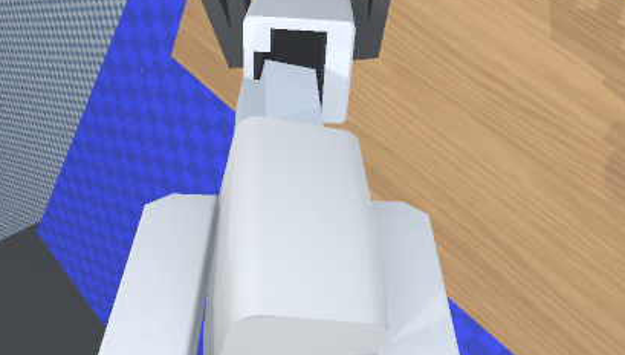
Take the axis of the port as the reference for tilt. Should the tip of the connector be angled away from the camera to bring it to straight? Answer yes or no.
yes
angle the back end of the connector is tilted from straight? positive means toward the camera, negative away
-10°
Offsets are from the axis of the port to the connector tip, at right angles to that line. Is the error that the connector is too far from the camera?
Yes
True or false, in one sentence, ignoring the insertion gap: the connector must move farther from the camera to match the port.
False, it must not move farther from the camera.
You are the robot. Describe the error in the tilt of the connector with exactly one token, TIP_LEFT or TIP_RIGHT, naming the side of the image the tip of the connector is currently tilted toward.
TIP_LEFT
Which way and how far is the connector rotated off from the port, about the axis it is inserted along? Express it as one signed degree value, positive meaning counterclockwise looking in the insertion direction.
-12°
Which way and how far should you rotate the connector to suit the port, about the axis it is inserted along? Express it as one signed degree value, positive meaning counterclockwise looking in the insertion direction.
+12°
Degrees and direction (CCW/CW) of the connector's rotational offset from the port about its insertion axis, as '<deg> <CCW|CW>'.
12 CW
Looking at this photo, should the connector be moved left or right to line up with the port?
It should be moved right.
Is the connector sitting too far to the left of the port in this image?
Yes
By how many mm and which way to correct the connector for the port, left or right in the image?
2 mm right
